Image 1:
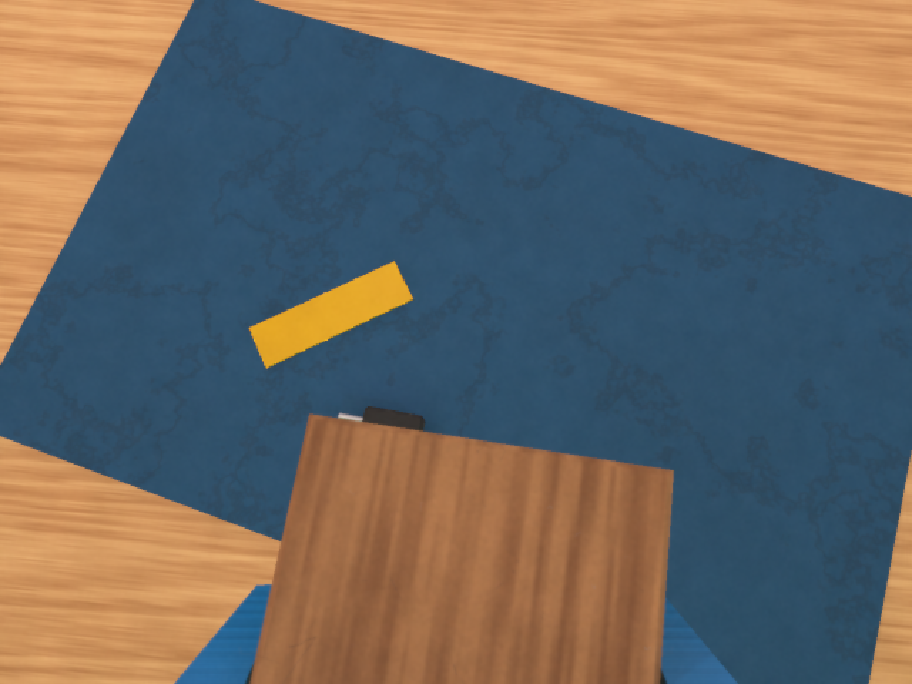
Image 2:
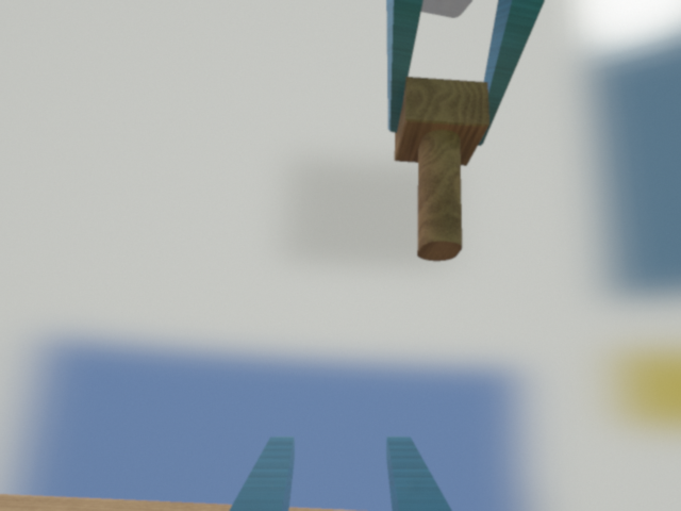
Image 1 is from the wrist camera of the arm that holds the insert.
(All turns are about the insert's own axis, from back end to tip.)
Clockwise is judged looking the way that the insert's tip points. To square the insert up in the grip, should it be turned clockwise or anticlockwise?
anticlockwise
